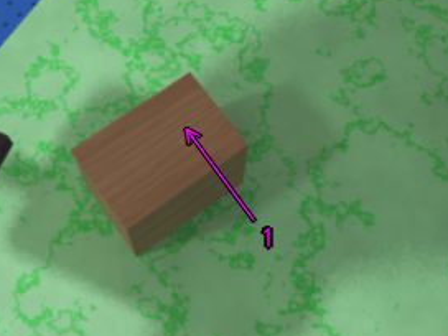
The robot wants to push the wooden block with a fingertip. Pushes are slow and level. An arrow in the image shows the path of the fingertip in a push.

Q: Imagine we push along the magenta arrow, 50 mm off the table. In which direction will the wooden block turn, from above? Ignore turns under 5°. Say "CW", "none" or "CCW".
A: CCW

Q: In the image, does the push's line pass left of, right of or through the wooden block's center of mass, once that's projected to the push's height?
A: Right of it

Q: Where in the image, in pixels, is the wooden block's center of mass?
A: (162, 167)

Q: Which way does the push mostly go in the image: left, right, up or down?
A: up
